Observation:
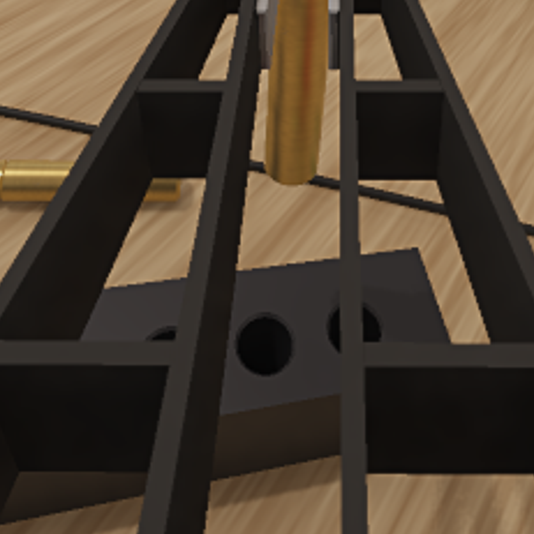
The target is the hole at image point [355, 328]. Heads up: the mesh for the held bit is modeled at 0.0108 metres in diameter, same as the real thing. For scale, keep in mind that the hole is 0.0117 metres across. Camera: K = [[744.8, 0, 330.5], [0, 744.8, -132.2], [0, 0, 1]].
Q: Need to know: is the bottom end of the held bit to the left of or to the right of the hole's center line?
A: left

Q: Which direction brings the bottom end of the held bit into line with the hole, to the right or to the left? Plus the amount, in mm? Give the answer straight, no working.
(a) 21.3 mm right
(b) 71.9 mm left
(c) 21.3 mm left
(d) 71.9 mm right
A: a

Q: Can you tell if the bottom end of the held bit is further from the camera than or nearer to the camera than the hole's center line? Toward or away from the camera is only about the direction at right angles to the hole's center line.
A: further

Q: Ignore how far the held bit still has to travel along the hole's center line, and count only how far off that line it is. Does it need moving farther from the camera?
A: No.

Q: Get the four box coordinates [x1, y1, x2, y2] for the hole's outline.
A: [329, 302, 381, 357]

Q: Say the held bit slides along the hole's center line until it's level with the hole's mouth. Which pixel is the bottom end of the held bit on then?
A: (266,290)

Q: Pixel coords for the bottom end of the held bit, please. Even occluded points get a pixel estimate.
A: (291,166)

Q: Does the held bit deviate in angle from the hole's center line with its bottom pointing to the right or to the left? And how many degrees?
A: right, 5 degrees

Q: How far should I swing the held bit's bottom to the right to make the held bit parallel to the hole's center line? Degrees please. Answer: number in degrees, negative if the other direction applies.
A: -5

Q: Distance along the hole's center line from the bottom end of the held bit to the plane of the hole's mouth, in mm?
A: 42.0 mm
